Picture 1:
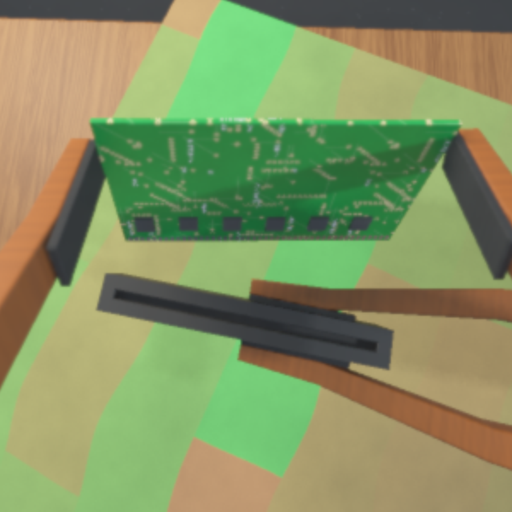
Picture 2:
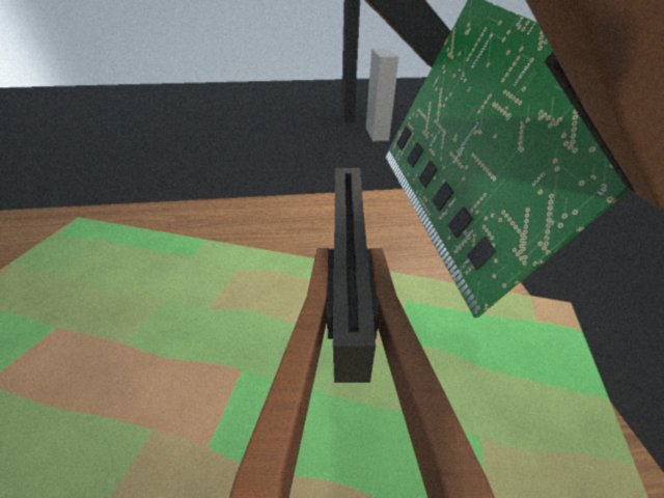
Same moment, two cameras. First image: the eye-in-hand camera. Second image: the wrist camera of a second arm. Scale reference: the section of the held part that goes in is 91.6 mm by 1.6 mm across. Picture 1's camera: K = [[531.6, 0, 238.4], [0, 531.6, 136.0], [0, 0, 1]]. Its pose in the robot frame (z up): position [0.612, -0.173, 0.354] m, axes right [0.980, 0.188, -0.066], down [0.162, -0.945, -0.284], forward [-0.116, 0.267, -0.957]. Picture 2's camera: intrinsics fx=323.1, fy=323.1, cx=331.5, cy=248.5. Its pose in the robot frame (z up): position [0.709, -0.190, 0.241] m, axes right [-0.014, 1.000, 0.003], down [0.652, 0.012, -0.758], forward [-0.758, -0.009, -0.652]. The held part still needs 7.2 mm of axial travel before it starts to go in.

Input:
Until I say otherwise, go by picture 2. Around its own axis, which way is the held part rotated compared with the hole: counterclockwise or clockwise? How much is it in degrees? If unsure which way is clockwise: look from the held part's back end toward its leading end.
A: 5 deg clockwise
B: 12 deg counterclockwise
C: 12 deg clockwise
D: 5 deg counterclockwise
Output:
B
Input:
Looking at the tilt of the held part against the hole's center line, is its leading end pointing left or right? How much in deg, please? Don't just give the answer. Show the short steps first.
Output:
Leading end at [420, 218]
50 mm back along its center line: [508, 94]
If it were straight, that would be at [450, 83]
The difference has a component of 63.9 px right
At about 3.58 px/mm, that's 63.9 / 3.58 = 17.8 mm
Its back end leans asin(17.8 / 50) = 21° that way, so its leading end points left
Answer: left, 21 deg
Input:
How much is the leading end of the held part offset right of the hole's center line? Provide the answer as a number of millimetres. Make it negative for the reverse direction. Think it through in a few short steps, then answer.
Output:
Leading end at [420, 218], hole at [350, 232]
Gap along the axis ≈ 7.2 mm
Pushed straight in, it lands at [417, 232]
Its miss has a component of 66.9 px right
Scale that way ≈ 2.44 px/mm
Offset = 66.9 / 2.44 = 27.4 mm
Answer: 27.4
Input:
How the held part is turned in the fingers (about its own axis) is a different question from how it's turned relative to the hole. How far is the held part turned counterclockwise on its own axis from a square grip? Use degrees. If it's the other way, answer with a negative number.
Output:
1
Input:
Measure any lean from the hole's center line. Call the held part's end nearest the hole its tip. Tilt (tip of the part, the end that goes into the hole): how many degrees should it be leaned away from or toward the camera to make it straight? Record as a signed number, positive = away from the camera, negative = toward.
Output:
5°
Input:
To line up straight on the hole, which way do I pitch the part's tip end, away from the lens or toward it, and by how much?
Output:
Away from the lens, 5°
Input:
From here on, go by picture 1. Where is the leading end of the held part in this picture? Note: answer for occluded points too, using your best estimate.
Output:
[258, 239]
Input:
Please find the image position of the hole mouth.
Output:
[244, 320]
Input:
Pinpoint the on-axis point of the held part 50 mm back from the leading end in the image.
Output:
[272, 159]
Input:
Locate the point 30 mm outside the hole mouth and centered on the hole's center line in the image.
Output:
[244, 329]
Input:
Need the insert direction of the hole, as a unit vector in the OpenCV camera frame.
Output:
[0.00, 0.25, 0.97]
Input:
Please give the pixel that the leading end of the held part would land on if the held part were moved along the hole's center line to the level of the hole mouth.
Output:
[258, 240]
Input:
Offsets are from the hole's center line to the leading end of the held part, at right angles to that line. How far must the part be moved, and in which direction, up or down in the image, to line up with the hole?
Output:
27.4 mm down
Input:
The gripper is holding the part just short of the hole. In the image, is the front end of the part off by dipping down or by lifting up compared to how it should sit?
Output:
down
